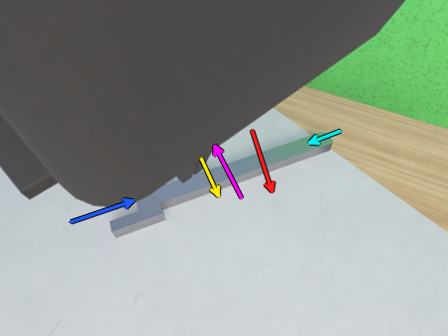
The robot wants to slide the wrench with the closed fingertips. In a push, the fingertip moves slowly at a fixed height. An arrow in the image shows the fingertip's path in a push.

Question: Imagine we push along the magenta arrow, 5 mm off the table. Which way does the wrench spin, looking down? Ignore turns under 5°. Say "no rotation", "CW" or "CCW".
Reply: CCW
